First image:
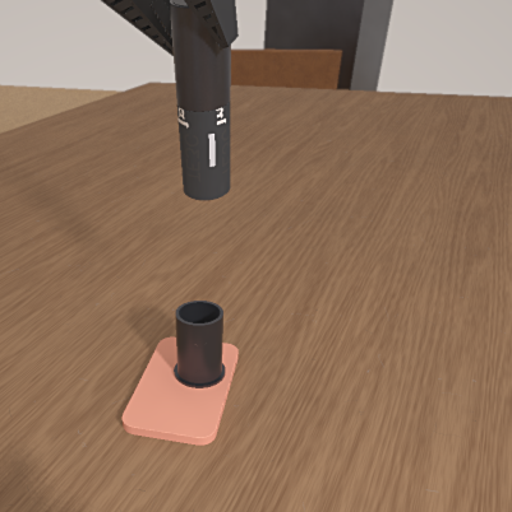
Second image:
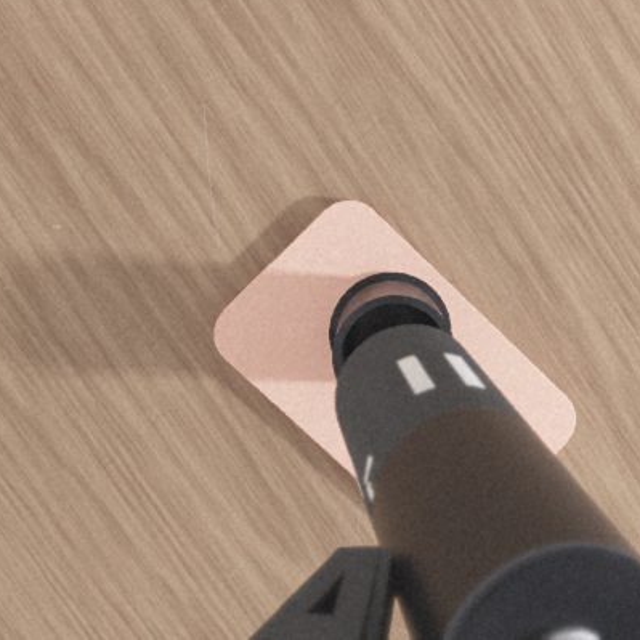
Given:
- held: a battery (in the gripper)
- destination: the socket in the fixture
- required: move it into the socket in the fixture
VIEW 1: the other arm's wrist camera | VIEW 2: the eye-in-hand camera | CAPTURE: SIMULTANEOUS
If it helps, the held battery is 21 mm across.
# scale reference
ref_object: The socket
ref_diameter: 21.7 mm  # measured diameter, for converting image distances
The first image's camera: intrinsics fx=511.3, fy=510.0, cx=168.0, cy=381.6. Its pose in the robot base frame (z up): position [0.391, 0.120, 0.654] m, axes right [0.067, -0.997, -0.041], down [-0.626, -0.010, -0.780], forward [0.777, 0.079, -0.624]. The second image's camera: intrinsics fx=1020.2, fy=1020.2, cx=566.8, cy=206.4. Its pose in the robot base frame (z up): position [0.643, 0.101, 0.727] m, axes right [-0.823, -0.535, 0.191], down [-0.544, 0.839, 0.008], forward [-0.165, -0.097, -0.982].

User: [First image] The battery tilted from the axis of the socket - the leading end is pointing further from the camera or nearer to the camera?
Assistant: Further
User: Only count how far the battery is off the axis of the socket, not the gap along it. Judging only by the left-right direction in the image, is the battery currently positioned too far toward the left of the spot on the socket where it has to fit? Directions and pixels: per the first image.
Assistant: No
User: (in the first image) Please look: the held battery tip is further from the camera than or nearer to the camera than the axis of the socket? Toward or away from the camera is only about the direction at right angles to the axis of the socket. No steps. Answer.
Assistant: Further
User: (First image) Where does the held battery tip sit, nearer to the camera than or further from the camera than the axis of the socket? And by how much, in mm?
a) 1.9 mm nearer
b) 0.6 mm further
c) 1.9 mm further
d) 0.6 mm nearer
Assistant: c
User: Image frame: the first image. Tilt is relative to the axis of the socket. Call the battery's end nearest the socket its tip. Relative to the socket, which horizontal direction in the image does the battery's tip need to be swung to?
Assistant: Left
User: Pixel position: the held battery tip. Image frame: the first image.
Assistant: [206, 188]
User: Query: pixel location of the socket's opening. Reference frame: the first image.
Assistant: [199, 312]
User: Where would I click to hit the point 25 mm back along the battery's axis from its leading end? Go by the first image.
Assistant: [204, 131]
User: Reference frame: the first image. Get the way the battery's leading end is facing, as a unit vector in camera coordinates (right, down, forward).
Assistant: [0.09, 0.65, 0.76]
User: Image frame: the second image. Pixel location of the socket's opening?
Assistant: [394, 356]
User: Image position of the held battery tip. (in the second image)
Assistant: [407, 394]
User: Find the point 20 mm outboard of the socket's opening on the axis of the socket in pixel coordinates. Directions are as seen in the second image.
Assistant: [397, 372]
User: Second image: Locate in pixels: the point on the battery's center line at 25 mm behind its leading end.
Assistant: [444, 458]
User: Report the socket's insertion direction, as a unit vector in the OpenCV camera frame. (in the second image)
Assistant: [-0.19, -0.01, 0.98]
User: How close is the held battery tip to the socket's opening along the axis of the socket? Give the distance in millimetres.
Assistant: 62.6 mm
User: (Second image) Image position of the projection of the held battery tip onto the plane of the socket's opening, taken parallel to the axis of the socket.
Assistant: [396, 336]
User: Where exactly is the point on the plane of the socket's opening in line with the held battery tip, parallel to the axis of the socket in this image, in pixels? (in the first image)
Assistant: [206, 310]
